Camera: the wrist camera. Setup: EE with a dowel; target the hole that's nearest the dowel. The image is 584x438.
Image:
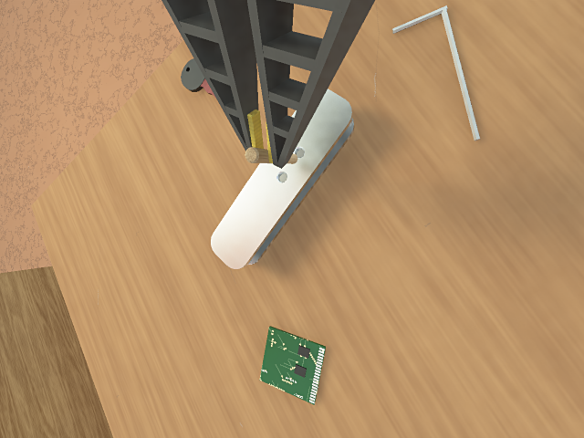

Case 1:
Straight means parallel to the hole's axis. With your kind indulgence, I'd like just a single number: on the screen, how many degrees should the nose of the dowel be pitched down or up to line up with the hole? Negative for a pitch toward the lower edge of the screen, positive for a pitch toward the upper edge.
-13°
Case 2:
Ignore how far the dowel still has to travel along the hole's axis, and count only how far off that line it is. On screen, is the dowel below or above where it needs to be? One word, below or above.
below
